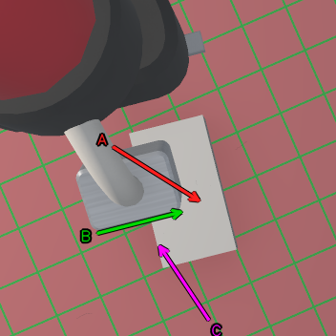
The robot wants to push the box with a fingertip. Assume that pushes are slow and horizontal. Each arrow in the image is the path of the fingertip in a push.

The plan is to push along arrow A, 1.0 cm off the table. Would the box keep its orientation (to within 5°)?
No
